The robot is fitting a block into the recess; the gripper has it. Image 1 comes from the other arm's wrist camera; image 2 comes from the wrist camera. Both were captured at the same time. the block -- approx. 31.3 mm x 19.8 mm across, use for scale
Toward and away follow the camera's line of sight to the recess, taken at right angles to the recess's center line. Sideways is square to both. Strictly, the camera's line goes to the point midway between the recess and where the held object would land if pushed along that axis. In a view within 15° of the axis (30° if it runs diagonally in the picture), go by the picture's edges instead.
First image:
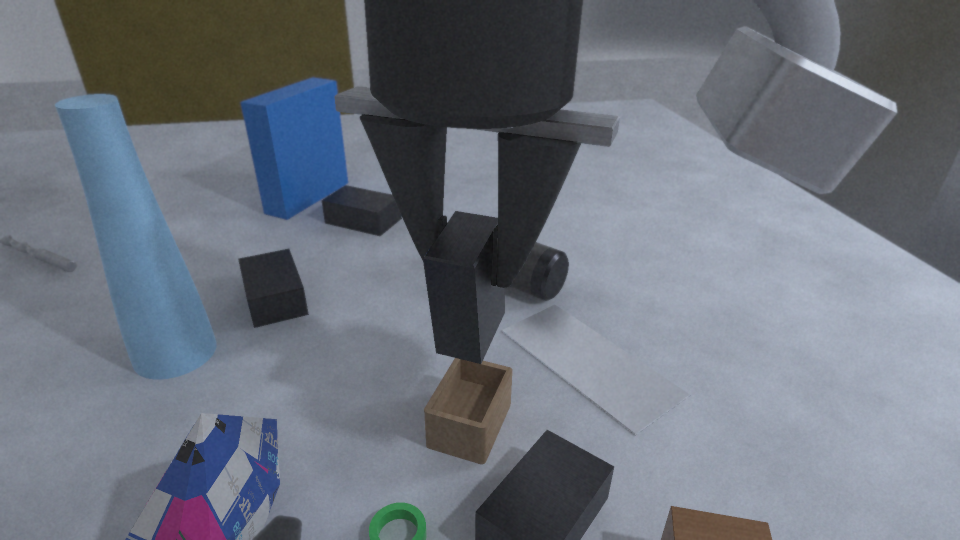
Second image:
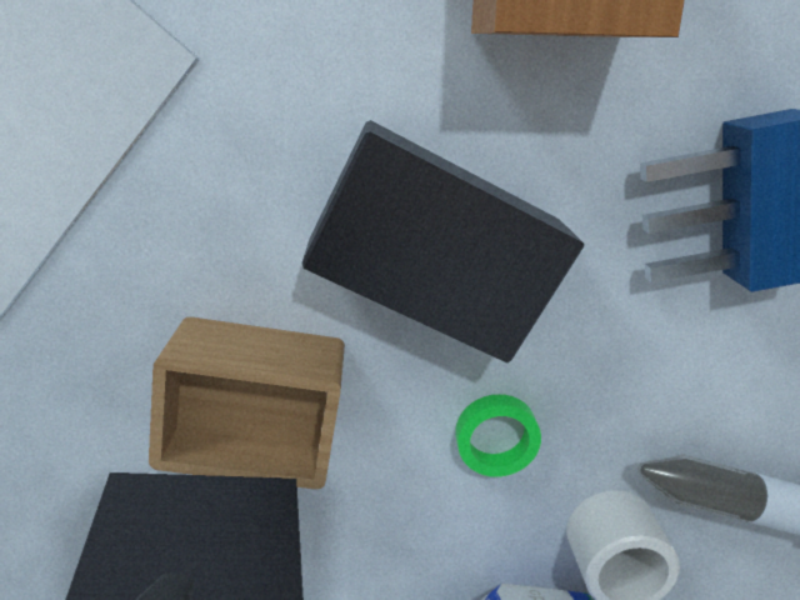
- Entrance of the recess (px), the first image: (470, 388)
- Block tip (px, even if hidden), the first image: (471, 333)
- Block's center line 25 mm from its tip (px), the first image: (468, 289)
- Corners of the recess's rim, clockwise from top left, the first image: (460, 358), (506, 370), (481, 422), (430, 408)
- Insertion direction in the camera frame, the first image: [-0.01, 0.85, 0.53]
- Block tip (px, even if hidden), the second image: (202, 517)
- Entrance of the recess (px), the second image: (243, 426)
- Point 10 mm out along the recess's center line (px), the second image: (234, 452)
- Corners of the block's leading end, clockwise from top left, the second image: (115, 473), (291, 478), (280, 556), (113, 556)
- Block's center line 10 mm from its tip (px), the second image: (197, 558)
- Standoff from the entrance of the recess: 30.5 mm
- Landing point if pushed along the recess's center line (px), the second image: (235, 425)
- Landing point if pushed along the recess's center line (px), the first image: (471, 386)
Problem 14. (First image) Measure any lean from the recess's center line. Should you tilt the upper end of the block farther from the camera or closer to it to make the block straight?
farther
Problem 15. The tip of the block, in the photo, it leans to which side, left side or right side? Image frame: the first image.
right
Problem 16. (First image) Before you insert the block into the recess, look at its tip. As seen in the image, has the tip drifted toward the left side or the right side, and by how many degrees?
The right side, 3.3 degrees
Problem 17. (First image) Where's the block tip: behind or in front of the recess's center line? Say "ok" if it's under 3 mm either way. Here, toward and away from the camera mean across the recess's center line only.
ok
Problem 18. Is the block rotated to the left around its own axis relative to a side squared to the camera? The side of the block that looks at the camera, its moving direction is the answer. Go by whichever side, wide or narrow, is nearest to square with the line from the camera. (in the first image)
Yes
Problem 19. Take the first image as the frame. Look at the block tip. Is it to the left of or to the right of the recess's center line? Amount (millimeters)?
Right, 0.7 mm
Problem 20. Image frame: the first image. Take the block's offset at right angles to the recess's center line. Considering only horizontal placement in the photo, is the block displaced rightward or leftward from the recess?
It's displaced rightward.
